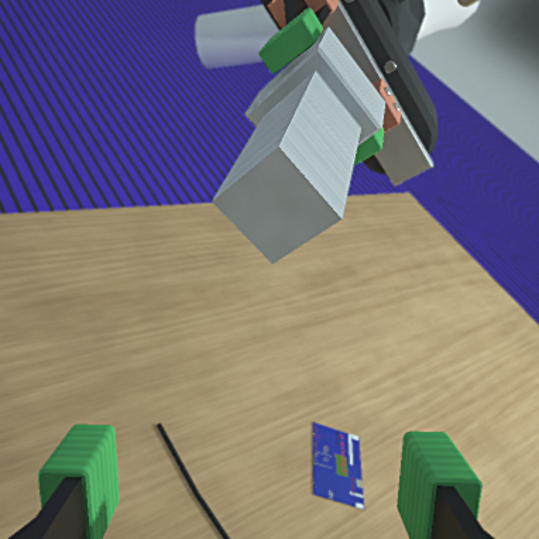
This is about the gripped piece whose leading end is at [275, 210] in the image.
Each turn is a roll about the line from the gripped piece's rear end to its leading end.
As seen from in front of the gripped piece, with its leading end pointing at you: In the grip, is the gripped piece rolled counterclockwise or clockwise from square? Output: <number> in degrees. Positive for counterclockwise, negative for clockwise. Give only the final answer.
+6.0
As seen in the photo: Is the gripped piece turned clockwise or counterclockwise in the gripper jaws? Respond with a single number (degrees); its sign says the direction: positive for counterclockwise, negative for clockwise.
+6.0
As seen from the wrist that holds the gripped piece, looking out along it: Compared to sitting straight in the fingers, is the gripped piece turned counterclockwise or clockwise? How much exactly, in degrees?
clockwise, 6.0°
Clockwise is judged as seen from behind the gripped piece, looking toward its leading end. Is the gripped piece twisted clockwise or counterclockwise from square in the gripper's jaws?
clockwise
